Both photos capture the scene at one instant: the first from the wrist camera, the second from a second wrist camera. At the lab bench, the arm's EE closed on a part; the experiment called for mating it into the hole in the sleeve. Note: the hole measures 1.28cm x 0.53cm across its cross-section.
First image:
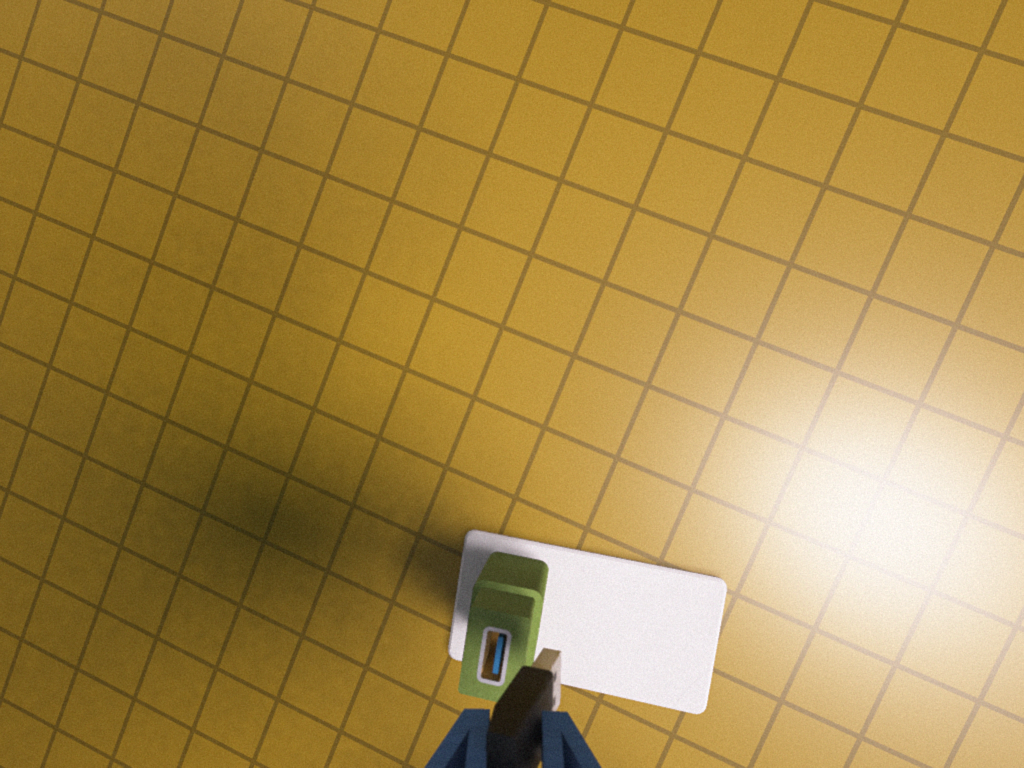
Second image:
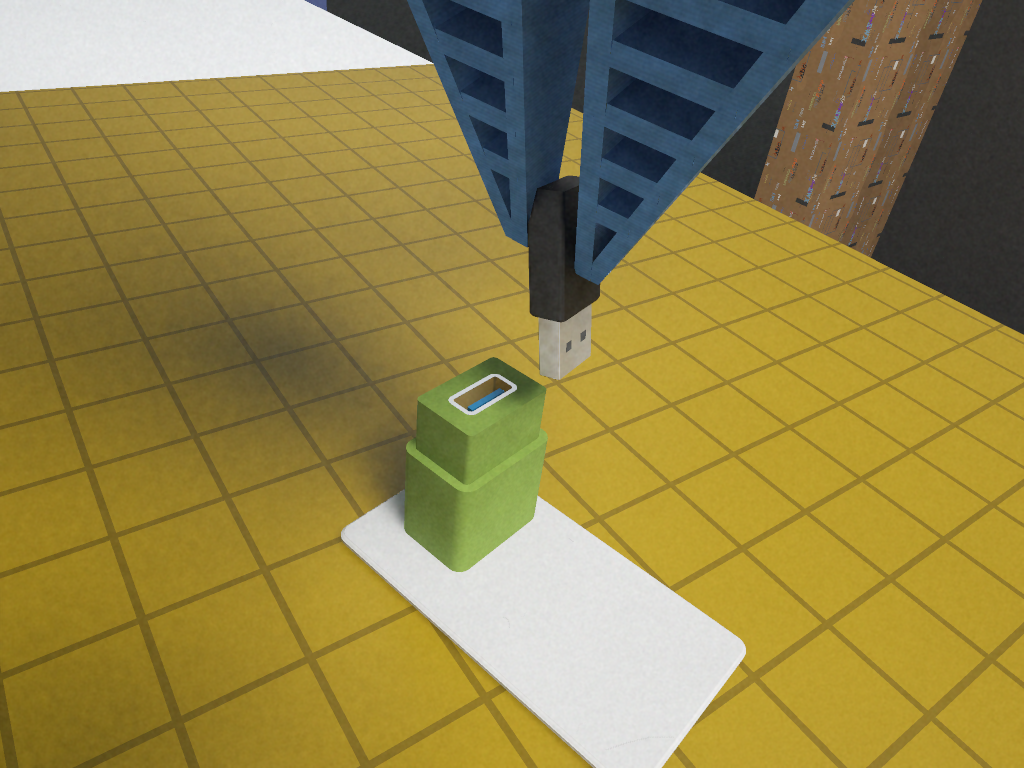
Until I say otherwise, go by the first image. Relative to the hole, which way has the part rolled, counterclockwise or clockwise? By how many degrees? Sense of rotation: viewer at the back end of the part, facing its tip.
7° counterclockwise
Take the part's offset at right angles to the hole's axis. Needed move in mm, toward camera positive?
-6.5 mm
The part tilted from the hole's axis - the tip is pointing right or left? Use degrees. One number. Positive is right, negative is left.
12
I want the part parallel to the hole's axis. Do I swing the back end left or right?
Right
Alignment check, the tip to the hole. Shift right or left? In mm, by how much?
14.5 mm left
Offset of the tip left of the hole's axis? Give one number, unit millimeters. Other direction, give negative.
-14.5
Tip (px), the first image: (551, 674)
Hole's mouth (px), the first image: (493, 656)
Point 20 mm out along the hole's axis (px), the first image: (478, 702)
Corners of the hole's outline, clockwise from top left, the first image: (487, 629), (507, 634), (500, 682), (480, 677)
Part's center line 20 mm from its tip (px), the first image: (525, 721)
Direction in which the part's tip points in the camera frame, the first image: [0.33, 0.03, 0.95]
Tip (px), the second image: (565, 365)
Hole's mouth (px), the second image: (483, 393)
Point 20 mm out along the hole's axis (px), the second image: (491, 310)
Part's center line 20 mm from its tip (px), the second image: (565, 264)
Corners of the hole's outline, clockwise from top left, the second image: (452, 400), (495, 375), (513, 387), (470, 412)
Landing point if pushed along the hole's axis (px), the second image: (556, 417)
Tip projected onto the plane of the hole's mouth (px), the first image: (554, 647)
